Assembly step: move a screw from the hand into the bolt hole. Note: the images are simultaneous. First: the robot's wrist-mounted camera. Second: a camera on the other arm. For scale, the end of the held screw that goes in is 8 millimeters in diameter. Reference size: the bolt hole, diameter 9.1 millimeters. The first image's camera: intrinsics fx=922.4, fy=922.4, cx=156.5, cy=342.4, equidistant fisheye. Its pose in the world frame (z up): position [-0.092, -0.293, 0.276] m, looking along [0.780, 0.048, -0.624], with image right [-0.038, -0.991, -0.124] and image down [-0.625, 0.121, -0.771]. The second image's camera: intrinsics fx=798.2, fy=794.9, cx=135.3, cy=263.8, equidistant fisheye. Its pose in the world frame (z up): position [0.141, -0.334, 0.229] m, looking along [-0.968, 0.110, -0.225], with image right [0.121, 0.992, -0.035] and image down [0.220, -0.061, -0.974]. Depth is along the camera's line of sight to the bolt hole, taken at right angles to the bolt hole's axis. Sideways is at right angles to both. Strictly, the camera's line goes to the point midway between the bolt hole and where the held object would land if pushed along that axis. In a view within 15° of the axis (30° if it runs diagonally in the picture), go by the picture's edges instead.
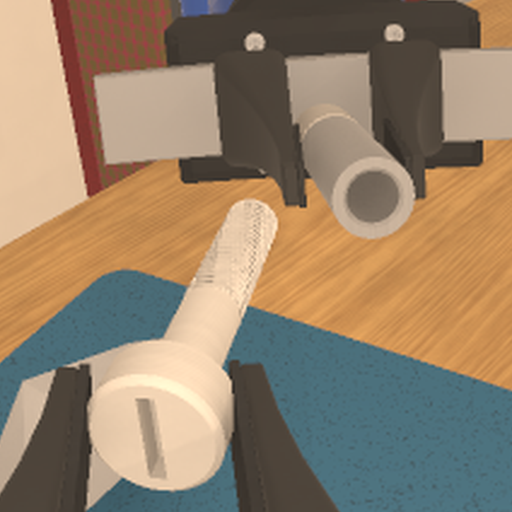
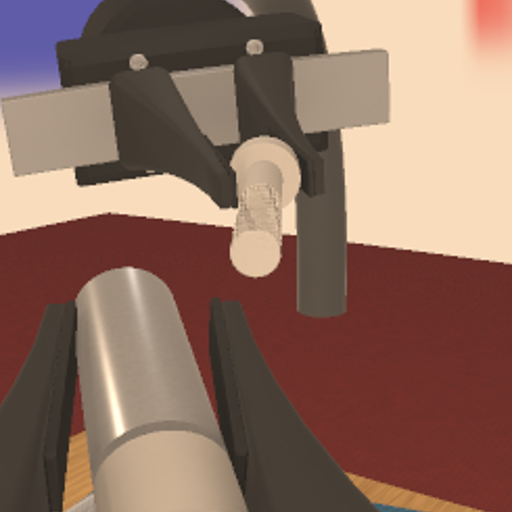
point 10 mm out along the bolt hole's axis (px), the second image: (116, 280)
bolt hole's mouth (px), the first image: (373, 198)
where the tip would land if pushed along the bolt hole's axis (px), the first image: (245, 199)
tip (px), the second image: (255, 254)
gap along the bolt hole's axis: 12 mm

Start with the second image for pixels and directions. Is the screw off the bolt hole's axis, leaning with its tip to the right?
no
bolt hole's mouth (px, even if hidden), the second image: (124, 314)
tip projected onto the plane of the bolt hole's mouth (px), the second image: (276, 289)

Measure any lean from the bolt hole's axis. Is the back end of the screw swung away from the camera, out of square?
Yes

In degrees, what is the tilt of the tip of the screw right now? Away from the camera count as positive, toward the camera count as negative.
-12°
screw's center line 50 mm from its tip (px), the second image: (264, 174)
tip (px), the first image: (252, 221)
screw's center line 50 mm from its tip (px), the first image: (161, 419)
